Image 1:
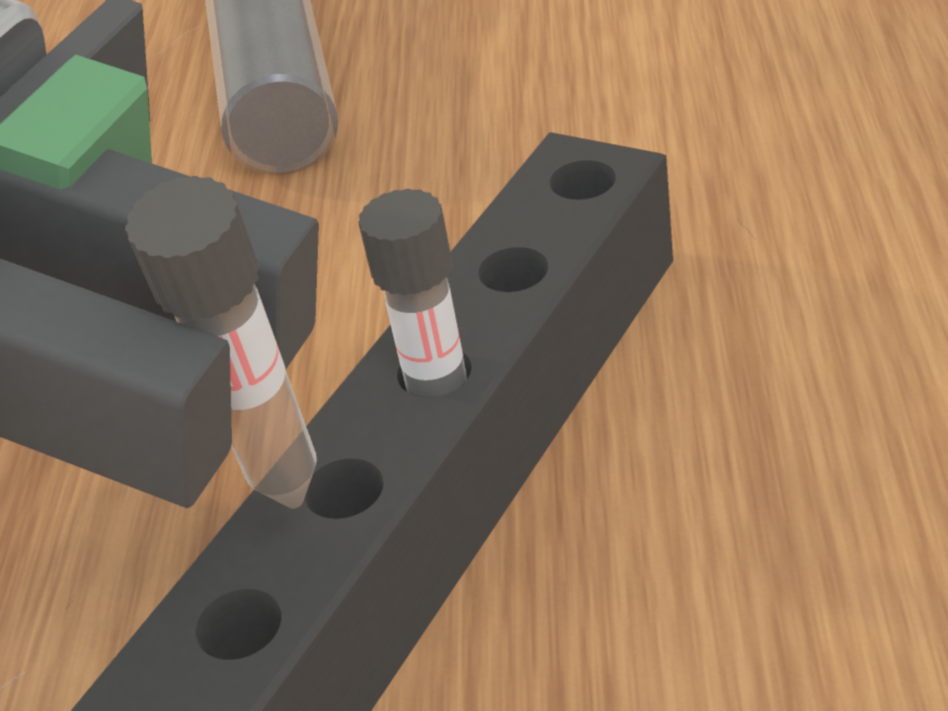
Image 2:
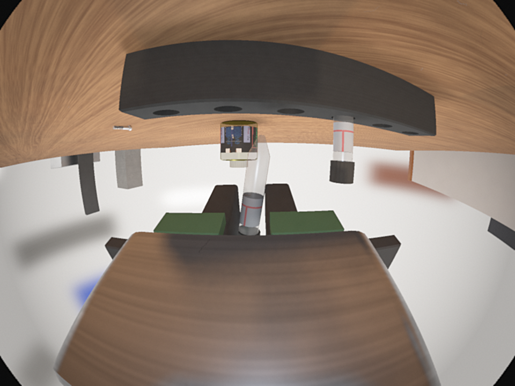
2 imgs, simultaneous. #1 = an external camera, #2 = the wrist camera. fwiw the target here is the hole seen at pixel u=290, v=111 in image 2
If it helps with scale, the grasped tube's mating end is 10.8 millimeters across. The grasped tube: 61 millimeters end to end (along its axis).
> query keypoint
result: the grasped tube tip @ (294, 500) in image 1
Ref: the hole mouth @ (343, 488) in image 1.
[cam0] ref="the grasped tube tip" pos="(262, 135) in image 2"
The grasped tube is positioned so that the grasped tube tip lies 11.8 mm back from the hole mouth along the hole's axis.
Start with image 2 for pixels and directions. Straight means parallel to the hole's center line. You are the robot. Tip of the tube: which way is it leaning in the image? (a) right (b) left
a
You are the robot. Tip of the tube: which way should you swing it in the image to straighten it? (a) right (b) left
b
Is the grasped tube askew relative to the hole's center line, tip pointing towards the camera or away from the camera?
Towards
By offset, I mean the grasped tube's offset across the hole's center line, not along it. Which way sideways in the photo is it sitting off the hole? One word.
left
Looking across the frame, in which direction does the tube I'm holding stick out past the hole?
To the left.
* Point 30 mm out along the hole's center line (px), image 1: (303, 351)
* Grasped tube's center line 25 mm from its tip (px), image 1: (254, 400)
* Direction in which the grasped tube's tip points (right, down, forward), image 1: [0.13, 0.63, 0.77]
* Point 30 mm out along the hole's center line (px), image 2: (290, 173)
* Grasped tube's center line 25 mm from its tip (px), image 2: (254, 185)
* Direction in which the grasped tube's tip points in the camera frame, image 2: [0.14, -0.95, -0.28]
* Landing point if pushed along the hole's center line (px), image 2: (262, 110)
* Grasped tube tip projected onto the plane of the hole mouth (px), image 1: (311, 551)
